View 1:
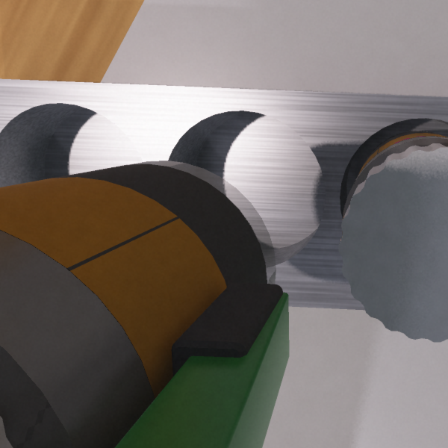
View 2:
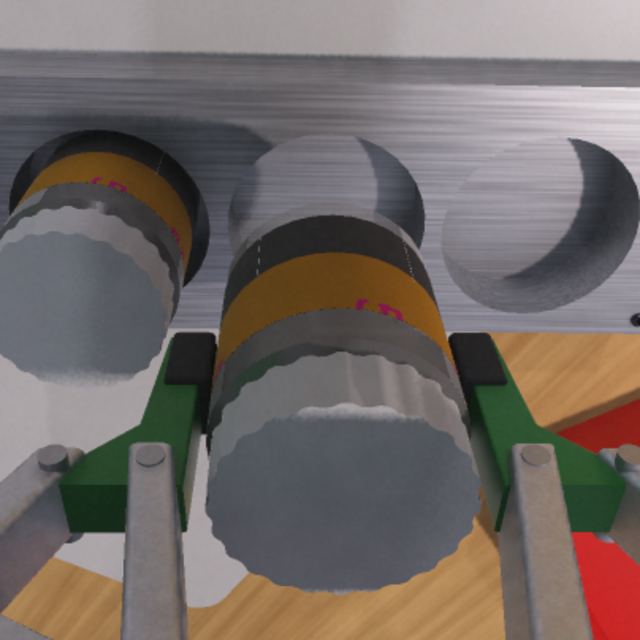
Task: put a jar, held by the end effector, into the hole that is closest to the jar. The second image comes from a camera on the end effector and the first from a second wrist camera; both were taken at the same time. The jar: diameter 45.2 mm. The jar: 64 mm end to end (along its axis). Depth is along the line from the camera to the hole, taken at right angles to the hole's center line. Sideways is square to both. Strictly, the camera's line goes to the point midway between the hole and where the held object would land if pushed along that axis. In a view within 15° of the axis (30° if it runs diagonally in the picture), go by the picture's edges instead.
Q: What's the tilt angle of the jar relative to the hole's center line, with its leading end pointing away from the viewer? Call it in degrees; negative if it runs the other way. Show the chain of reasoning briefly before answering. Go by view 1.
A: Leading end at [177, 260]
30 mm back along its center line: [51, 346]
If it were straight, that would be at [51, 346]
The difference has a component of 0.0 px toward the viewer
At about 6.48 px/mm, that's 0.0 / 6.48 = 0.0 mm
Its tail end leans asin(0.0 / 30) = 0° that way
Final answer: 0
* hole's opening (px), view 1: [244, 192]
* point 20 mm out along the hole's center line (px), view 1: [216, 207]
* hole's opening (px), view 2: [326, 228]
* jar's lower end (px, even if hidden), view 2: [326, 290]
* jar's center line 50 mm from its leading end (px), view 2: [338, 444]
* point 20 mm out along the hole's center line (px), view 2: [329, 265]
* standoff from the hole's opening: 42.3 mm
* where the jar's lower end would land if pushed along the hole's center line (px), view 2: [320, 208]
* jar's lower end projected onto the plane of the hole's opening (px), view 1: [250, 211]
